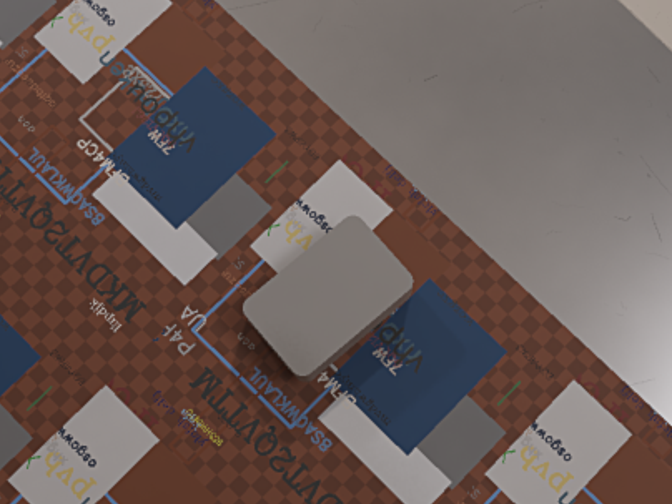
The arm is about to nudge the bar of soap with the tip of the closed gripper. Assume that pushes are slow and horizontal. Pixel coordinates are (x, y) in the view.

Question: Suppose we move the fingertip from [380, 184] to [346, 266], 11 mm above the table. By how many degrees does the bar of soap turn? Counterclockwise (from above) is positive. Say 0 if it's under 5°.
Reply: 0
